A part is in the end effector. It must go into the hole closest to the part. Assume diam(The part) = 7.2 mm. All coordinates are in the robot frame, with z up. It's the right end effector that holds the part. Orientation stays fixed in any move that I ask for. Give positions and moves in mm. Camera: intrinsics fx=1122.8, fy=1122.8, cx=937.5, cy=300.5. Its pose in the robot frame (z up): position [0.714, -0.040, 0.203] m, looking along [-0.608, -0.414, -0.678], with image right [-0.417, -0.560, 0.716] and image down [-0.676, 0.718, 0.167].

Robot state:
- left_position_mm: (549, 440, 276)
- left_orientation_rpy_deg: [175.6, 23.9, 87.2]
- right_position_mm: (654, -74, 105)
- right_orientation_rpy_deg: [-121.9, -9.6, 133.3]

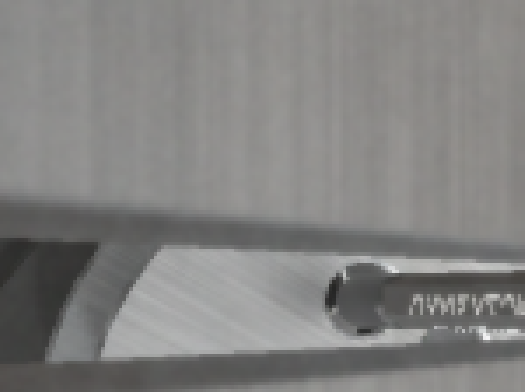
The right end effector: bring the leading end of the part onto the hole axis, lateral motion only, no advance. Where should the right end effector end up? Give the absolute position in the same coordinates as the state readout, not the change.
(651, -76, 105)

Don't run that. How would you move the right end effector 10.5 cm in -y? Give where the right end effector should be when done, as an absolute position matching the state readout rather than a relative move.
(654, -179, 105)
